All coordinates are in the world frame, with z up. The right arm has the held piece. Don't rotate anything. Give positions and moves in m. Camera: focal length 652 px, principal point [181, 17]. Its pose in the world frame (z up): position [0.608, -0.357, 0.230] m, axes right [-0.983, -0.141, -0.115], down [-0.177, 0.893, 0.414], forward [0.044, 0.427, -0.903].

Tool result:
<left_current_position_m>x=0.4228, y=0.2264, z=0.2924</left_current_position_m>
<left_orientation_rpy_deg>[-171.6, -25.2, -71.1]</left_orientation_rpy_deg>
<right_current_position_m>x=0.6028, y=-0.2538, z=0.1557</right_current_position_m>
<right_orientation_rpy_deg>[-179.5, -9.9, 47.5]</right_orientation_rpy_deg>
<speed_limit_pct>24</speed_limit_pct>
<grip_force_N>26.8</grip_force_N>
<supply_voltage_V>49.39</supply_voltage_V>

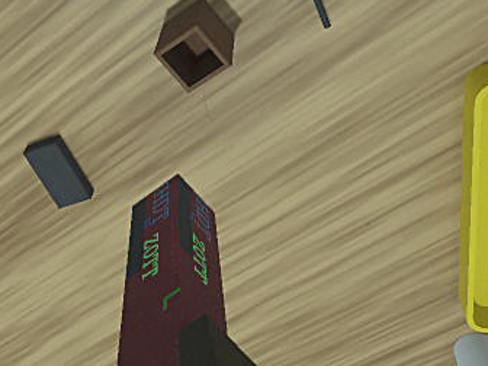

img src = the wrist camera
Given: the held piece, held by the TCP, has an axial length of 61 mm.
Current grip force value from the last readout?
26.8 N

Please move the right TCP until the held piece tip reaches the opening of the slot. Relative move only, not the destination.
x=0.0031, y=0.0025, z=-0.0798

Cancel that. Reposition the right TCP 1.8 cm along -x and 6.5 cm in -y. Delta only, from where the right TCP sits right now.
x=-0.0180, y=-0.0650, z=0.0000
